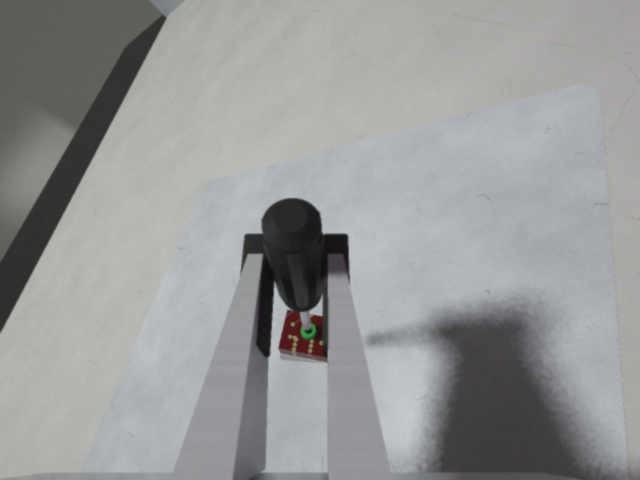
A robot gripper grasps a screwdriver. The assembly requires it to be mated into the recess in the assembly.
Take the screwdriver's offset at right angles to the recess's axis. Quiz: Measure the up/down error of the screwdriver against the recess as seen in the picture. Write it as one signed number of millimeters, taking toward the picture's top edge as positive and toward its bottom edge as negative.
-2.7 mm
